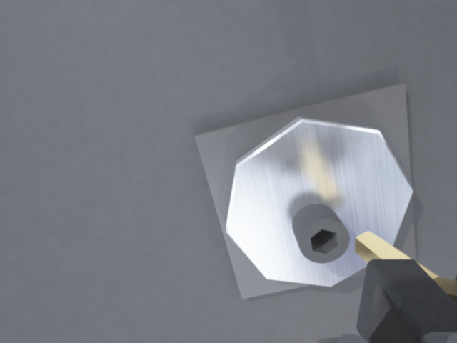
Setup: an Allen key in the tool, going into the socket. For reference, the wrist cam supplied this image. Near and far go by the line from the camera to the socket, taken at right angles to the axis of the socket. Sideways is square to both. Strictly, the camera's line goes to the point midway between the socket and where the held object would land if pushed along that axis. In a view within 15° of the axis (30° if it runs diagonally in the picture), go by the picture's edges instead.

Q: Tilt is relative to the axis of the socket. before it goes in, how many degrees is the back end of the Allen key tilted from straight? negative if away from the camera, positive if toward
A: +15°
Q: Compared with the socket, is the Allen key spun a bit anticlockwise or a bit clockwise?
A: clockwise
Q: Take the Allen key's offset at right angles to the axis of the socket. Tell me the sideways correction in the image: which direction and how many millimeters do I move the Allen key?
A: Left, 11.5 mm
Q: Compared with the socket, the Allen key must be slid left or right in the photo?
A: Left
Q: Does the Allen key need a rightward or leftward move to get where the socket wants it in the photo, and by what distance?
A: Leftward, 11.5 mm
